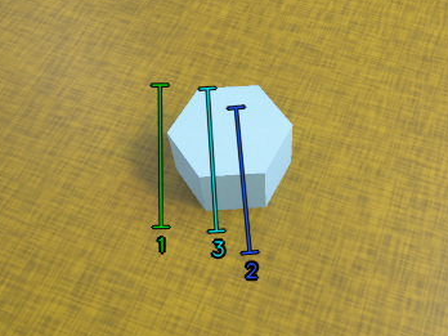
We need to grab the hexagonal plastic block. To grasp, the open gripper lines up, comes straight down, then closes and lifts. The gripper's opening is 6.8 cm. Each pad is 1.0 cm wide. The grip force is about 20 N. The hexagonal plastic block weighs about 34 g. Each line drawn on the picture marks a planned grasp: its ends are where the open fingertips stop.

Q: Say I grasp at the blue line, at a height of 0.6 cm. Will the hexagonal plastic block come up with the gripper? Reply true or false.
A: true
